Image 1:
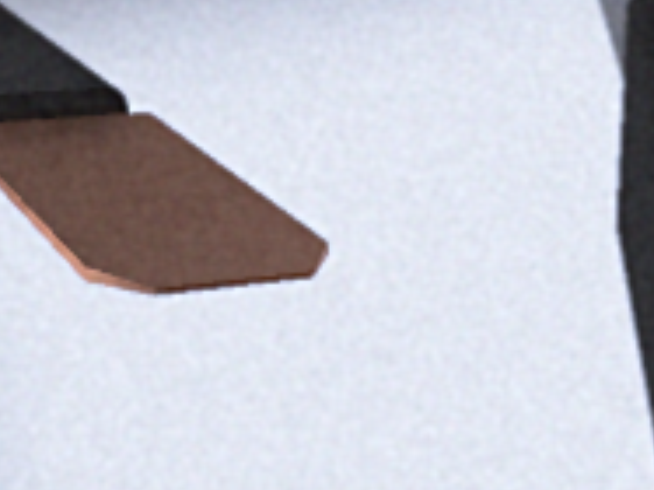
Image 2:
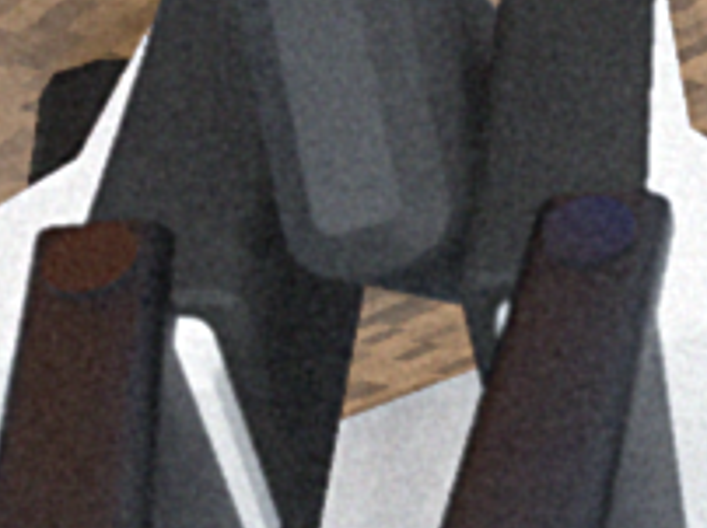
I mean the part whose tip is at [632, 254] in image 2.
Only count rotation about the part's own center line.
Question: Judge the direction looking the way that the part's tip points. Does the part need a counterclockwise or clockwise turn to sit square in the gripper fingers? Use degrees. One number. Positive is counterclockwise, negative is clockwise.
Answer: -11
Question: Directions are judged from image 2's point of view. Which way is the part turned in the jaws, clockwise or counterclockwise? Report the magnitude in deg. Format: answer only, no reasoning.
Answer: 11° counterclockwise
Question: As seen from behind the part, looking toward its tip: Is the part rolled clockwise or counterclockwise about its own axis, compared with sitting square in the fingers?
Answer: Counterclockwise
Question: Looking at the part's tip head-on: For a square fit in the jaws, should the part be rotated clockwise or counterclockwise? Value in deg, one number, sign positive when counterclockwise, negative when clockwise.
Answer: 11
